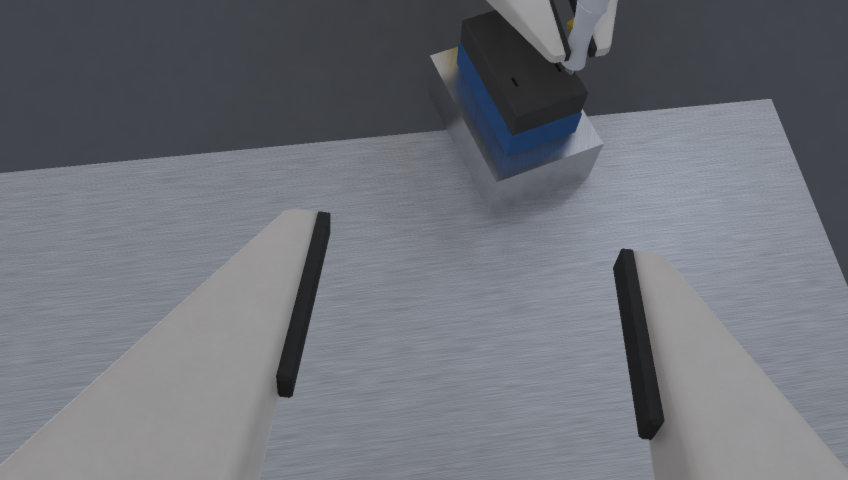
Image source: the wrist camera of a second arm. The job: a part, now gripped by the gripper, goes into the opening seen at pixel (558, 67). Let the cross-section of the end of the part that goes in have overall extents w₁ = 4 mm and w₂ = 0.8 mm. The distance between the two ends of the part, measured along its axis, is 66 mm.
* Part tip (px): (568, 72)
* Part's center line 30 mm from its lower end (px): (587, 14)
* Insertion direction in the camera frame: [-0.02, 0.42, 0.91]
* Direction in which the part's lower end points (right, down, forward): [-0.04, 0.43, 0.90]
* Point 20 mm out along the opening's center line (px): (568, 32)
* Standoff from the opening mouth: 7.6 mm
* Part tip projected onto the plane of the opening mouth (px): (564, 84)
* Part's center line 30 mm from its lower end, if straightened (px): (586, 15)

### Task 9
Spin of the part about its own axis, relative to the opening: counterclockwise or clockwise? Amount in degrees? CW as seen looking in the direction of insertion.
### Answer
Unclear from this view: somewhere between 15.0 degrees counterclockwise and 43.0 degrees counterclockwise. I'd look again from closer, or from another side.

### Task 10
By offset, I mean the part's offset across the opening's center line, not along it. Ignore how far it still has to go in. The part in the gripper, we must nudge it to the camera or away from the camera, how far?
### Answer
Away from the camera, 7.2 mm.

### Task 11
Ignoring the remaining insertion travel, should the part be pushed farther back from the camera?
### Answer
Yes.

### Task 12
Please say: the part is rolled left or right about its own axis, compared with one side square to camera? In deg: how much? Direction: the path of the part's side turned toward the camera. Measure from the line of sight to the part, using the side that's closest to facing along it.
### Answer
Can't tell exactly from this view: somewhere between 35.0 degrees left and 6.0 degrees left. A closer look or another angle would help.

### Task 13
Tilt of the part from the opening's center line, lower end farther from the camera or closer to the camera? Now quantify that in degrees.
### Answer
Closer, 0.7 degrees

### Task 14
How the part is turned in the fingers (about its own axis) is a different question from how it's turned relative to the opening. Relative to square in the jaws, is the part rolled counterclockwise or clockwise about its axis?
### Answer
Counterclockwise
